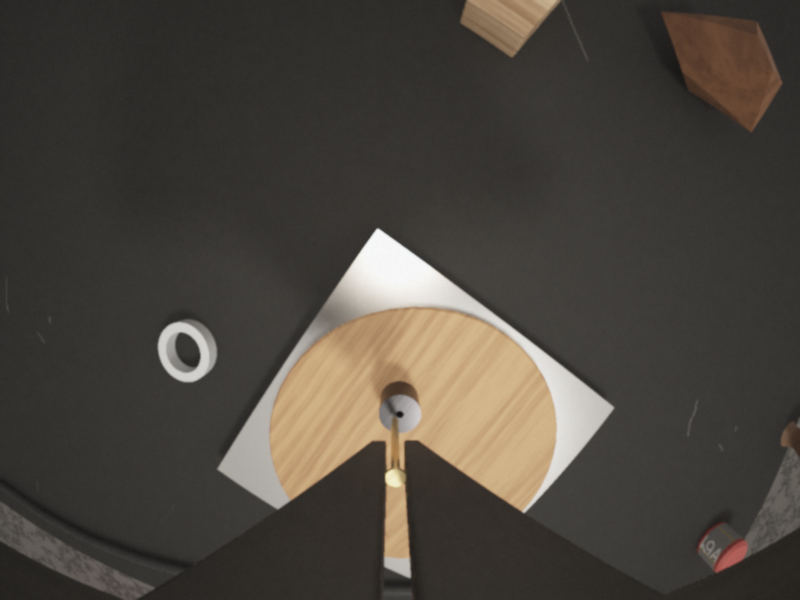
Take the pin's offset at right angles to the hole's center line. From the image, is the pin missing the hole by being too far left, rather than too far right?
Yes
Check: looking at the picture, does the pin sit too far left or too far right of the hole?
Too far left
